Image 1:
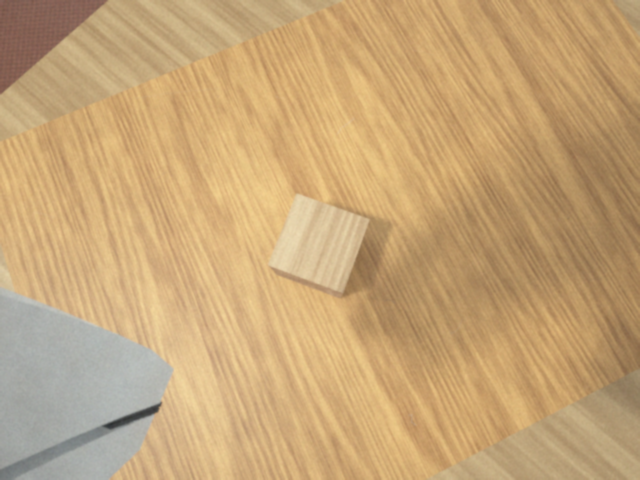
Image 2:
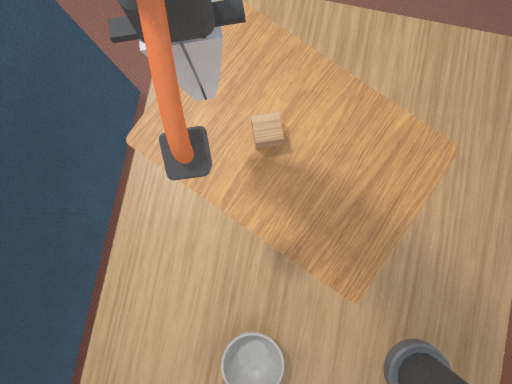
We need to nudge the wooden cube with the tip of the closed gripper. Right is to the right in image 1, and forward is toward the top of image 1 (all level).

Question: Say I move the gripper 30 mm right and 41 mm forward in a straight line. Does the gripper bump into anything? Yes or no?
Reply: No
